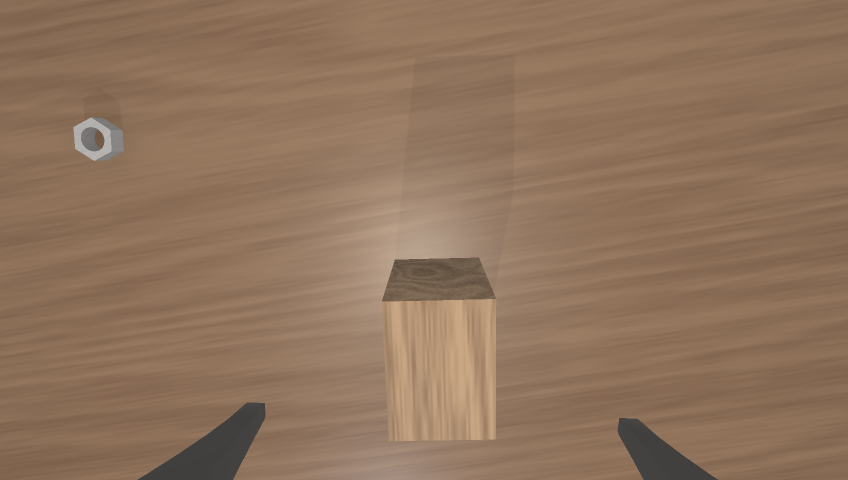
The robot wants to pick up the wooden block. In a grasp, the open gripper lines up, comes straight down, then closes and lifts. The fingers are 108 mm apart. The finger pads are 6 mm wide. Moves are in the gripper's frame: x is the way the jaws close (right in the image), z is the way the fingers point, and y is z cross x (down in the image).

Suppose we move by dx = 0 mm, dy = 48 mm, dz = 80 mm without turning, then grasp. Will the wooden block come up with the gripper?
Yes.

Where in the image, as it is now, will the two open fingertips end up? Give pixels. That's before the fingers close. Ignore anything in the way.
(324, 405) and (542, 414)

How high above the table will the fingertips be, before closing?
48 mm
